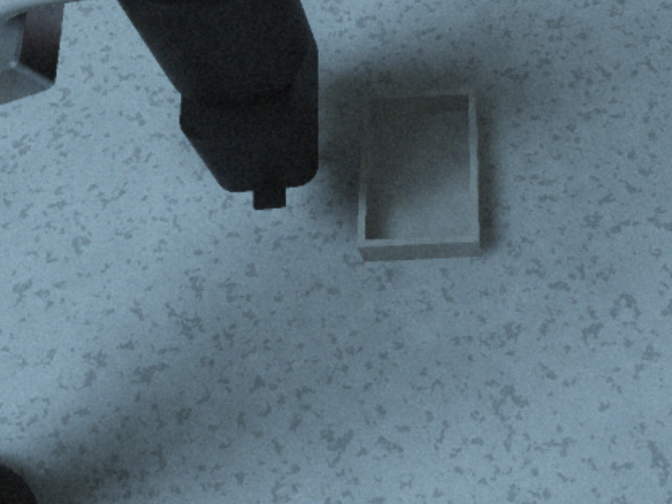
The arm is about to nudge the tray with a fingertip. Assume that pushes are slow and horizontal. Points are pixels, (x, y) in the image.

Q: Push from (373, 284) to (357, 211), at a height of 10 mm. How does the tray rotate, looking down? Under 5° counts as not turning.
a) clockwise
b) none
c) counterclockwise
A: a
